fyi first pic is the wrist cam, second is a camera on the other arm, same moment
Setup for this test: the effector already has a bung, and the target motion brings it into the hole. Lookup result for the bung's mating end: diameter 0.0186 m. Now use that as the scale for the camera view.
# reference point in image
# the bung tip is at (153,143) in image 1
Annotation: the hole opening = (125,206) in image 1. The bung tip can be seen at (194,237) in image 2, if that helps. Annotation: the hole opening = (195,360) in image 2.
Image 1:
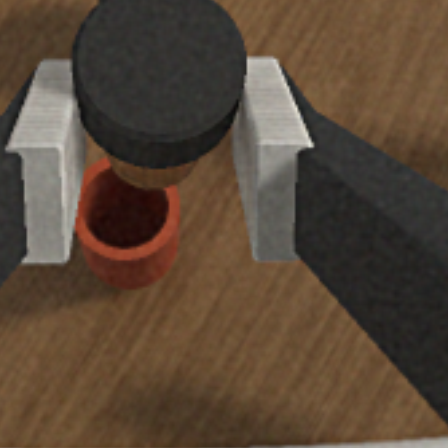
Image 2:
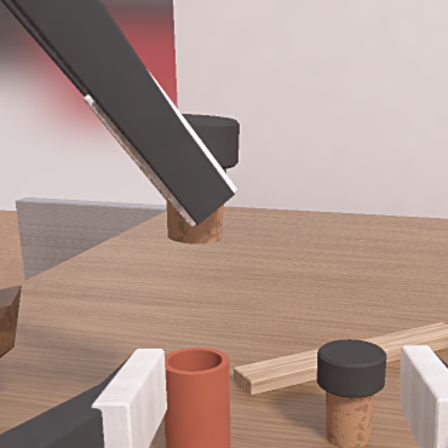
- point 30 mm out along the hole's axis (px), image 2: (192,279)
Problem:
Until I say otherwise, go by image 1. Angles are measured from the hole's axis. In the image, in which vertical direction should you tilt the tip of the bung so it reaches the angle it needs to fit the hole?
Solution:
Up
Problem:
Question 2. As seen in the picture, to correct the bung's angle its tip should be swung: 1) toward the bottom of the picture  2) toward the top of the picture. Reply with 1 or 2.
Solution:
2
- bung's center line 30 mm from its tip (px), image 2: (196,141)
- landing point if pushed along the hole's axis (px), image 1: (155,205)
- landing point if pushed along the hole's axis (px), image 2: (199,367)
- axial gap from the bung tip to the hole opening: 46.1 mm
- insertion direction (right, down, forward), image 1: [-0.01, 0.40, 0.92]
